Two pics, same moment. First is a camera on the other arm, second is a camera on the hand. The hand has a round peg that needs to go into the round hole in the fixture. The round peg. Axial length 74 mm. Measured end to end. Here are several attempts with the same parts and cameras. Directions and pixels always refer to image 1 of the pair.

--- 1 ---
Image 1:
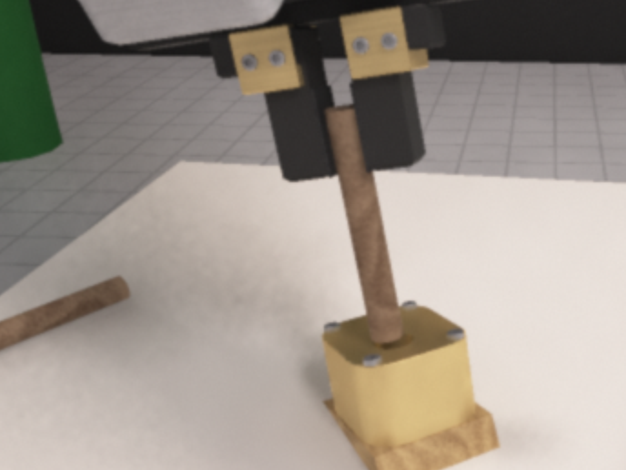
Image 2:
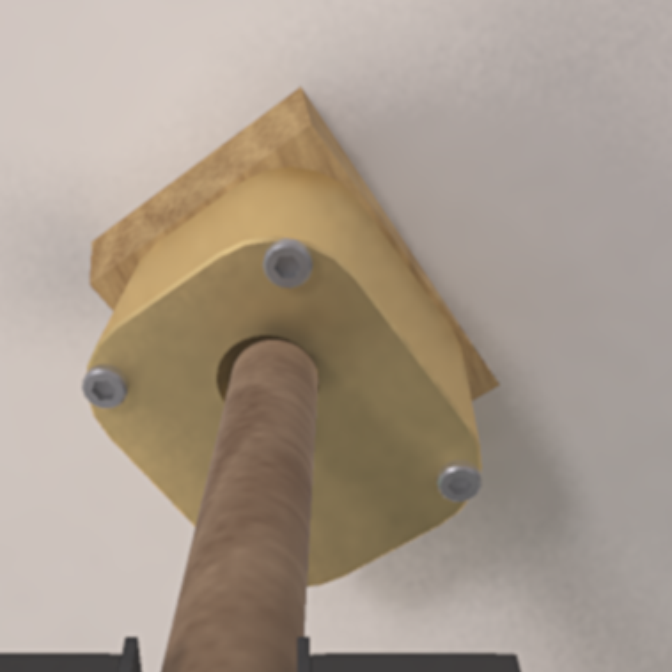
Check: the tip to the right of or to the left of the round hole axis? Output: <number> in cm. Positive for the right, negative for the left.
-0.16

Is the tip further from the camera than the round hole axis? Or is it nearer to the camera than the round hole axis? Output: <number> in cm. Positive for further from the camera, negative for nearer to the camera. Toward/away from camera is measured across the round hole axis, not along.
-0.15
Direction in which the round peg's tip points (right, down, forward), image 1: [0.11, 0.93, 0.36]

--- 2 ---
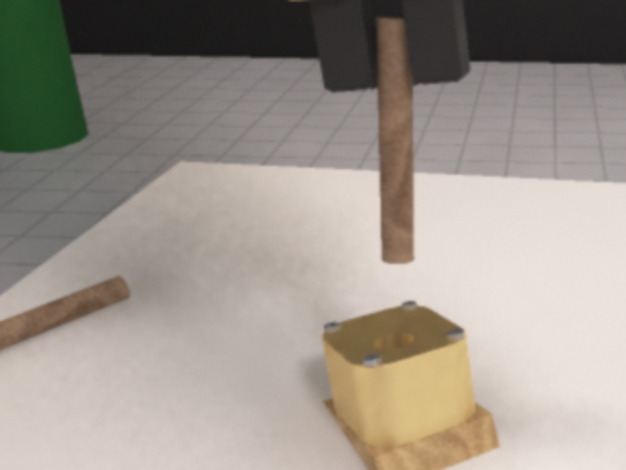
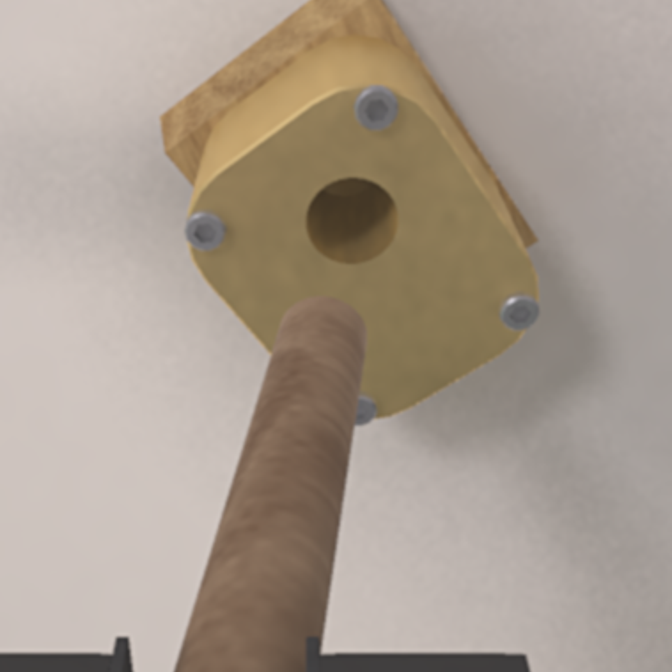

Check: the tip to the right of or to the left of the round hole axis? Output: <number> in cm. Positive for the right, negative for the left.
0.52

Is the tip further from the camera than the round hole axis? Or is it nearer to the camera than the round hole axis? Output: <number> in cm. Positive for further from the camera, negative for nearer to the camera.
0.18
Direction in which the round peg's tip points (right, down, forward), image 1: [-0.04, 0.95, 0.31]

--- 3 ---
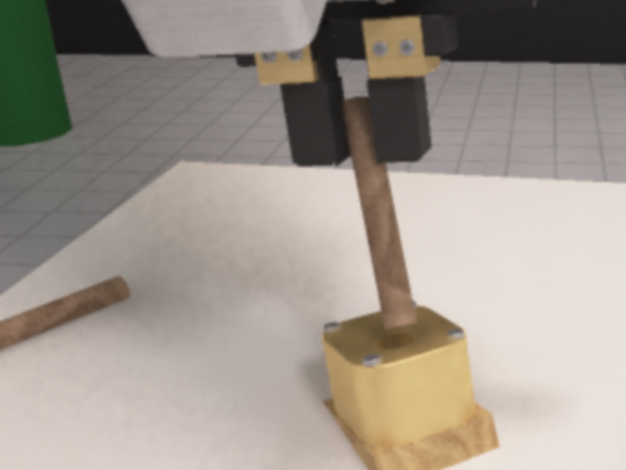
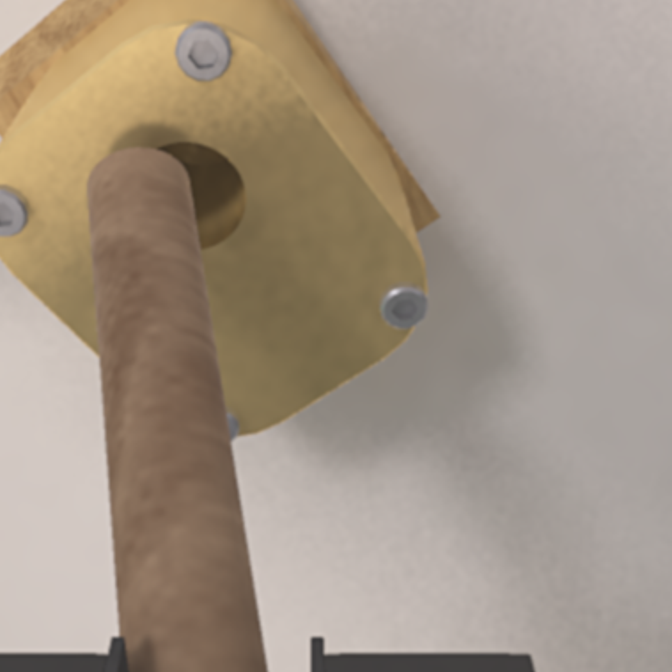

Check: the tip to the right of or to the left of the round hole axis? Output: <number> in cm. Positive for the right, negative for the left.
0.30

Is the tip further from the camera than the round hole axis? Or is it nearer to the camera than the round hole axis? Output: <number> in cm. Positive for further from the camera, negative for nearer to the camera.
-0.52
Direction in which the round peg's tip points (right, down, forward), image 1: [0.20, 0.98, -0.06]

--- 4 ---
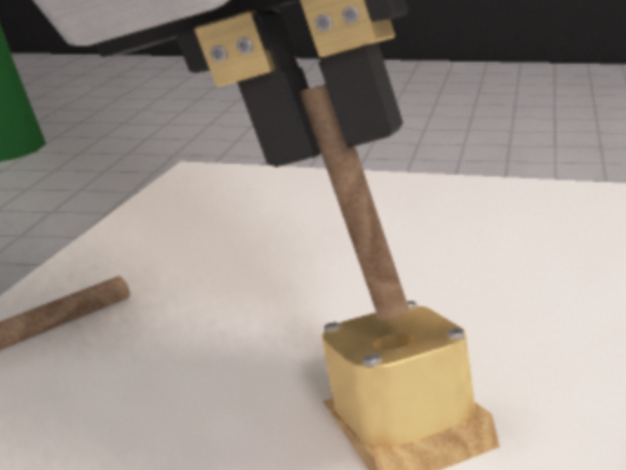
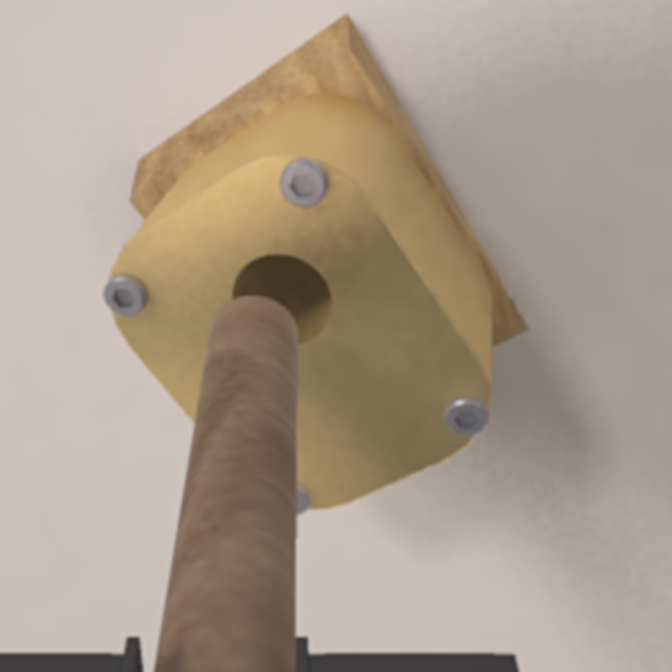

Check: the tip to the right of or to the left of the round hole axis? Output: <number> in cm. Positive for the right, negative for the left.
0.13

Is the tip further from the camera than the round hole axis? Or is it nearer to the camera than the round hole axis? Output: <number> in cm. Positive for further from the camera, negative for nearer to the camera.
-0.07
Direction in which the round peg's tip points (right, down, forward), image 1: [0.26, 0.92, 0.28]
